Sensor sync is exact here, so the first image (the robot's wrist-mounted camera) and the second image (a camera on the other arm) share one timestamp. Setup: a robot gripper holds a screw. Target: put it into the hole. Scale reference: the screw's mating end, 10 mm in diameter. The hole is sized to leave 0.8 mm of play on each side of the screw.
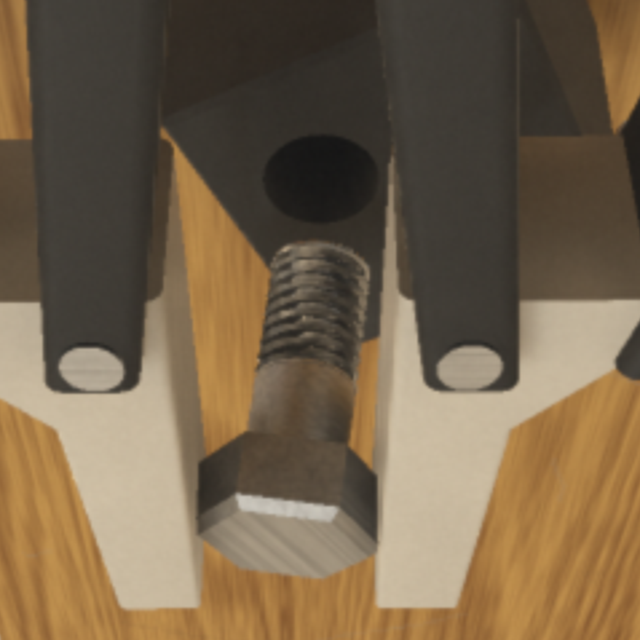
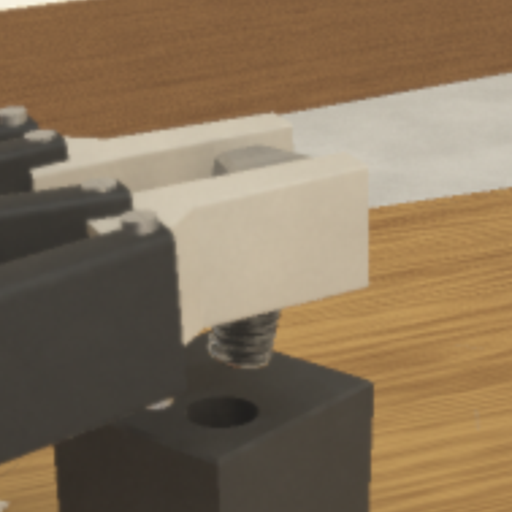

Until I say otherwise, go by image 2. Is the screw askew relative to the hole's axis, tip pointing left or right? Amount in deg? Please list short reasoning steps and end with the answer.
Tip at [238, 355]
20 mm back along its center line: [264, 230]
If it were straight, that would be at [237, 226]
The difference has a component of 26.7 px right
At about 6.92 px/mm, that's 26.7 / 6.92 = 3.9 mm
Its tail end leans asin(3.9 / 20) = 11° that way, so its tip points left
Answer: Left, 11°
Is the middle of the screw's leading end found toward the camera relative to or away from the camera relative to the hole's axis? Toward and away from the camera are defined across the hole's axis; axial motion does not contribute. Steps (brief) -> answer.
Image 2: tip at [238, 355], hole at [221, 411]
Image 1: tip at [321, 267], hole at [321, 180]
Let g be the gap along the axis, d the offset away from image 2's camera, and s the offset to the right in image 2
s ≈ 2.7 mm
In image 2 it looks 8.5 mm out along the axis: 0.91 g + 0.41 d = 8.5
In image 1 it looks 0.0 mm across the axis (right is positive): 0.92 d - 0.39 s = 0.0
Solving: g = 8.8 mm, d = 1.1 mm
Answer: Away
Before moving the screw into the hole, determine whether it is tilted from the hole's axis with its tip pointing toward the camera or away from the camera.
Away
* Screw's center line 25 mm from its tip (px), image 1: [289, 497]
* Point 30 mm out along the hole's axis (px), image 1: [322, 423]
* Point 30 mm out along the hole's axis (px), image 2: [218, 221]
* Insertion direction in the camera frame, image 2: [0.03, 0.85, 0.52]
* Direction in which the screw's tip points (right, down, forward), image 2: [-0.16, 0.81, 0.56]
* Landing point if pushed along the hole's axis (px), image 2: [239, 408]
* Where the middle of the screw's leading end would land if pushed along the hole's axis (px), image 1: [321, 202]
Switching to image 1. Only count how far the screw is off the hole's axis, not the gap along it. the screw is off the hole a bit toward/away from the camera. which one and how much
away, 2.9 mm
